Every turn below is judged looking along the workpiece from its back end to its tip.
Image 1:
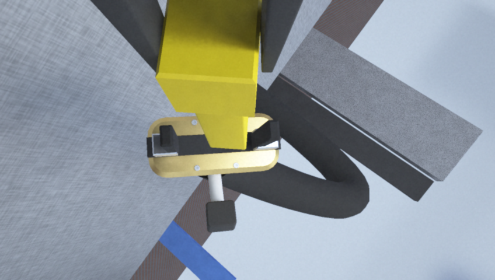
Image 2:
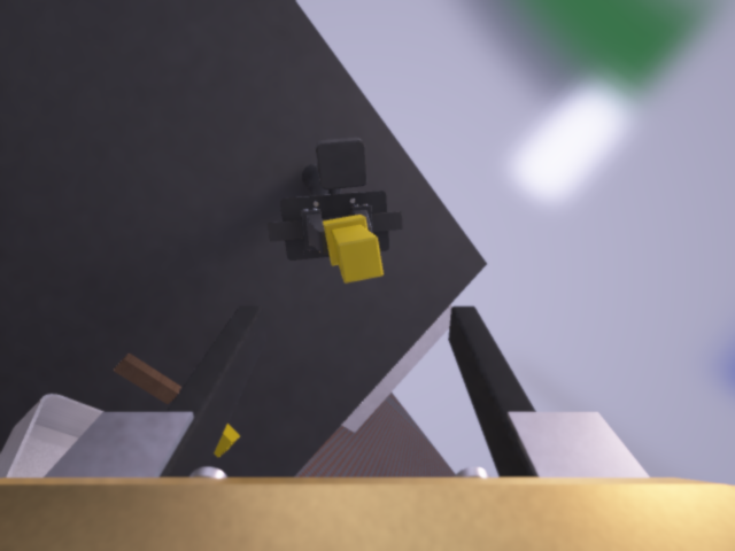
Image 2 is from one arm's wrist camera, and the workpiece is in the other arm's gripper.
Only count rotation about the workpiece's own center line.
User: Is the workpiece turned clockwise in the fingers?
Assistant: Yes
